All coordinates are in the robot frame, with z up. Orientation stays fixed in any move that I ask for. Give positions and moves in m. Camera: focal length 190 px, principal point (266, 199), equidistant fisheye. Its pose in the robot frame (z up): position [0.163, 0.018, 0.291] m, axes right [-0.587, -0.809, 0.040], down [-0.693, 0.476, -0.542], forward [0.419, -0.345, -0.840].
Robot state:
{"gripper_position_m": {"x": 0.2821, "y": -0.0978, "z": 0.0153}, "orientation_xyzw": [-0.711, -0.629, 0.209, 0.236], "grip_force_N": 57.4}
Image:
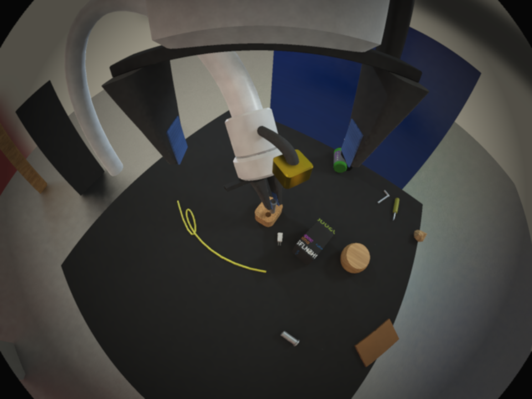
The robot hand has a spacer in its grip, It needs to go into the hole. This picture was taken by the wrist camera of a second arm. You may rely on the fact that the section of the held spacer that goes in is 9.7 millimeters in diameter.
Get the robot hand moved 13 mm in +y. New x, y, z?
{"x": 0.2821, "y": -0.0848, "z": 0.0153}
